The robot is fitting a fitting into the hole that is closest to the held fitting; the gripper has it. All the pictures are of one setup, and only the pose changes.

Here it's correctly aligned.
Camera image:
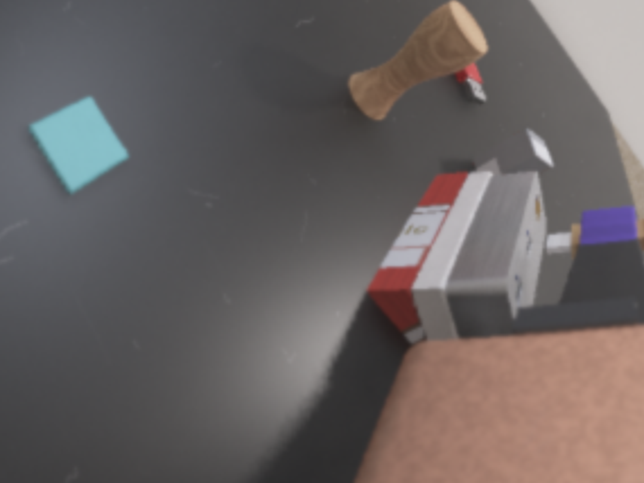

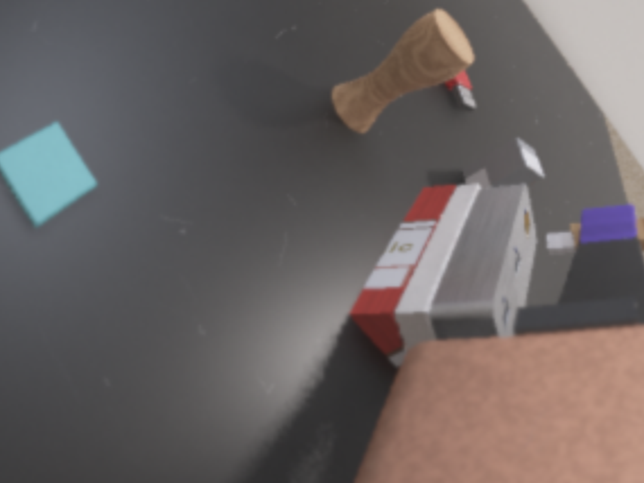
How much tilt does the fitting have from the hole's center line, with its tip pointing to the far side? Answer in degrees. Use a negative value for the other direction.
-10.3
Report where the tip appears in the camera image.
x=548, y=244
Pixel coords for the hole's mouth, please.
x=517, y=263

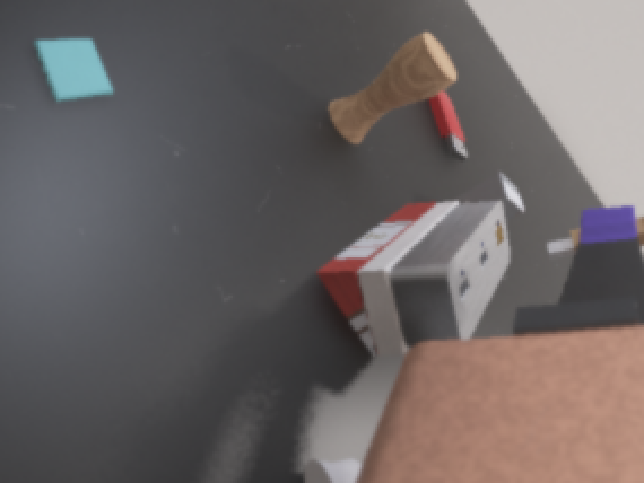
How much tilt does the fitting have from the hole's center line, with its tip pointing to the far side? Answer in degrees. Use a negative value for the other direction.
-6.0
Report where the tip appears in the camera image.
x=549, y=250
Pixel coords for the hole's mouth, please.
x=484, y=258
